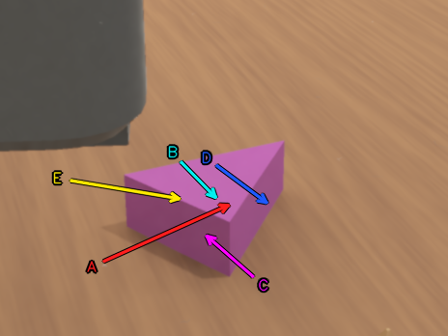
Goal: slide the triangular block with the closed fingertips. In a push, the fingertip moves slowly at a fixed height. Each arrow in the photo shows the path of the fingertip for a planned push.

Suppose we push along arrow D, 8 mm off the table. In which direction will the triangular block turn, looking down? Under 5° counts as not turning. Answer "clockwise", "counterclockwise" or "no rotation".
clockwise
